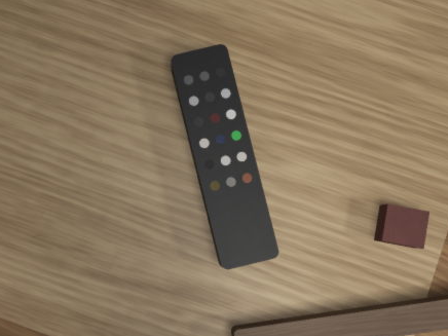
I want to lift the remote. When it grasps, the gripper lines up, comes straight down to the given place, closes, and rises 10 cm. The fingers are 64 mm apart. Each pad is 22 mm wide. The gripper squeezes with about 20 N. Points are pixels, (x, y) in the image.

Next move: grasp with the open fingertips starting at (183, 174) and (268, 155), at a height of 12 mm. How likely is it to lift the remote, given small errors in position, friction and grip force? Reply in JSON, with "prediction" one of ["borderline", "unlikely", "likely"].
{"prediction": "likely"}
